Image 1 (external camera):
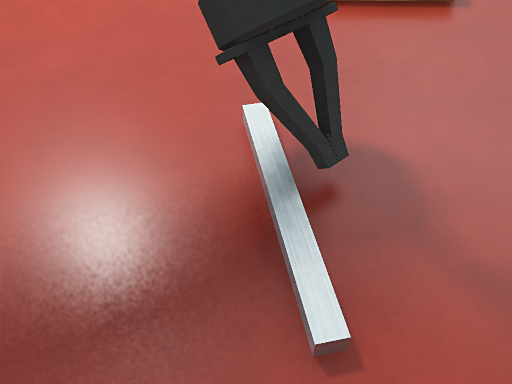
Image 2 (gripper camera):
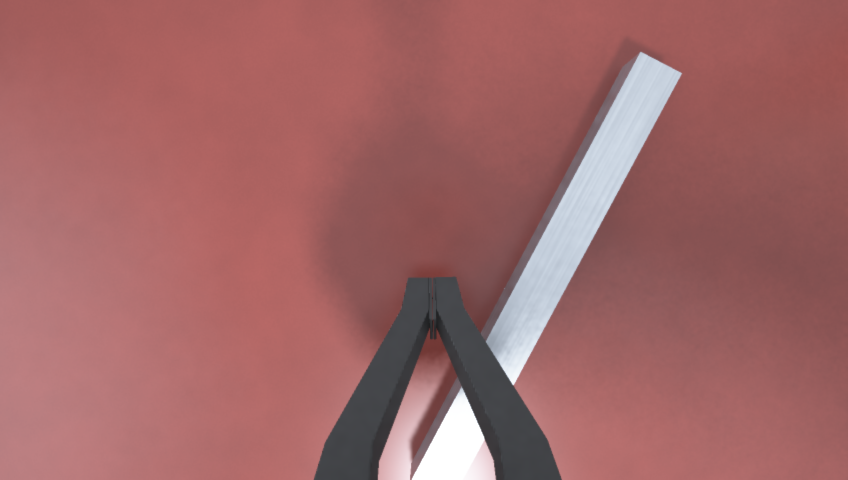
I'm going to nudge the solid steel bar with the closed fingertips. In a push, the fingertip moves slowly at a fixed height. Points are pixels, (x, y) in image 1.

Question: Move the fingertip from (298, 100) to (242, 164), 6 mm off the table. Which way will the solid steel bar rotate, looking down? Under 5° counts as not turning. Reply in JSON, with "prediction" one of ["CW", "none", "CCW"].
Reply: {"prediction": "CCW"}
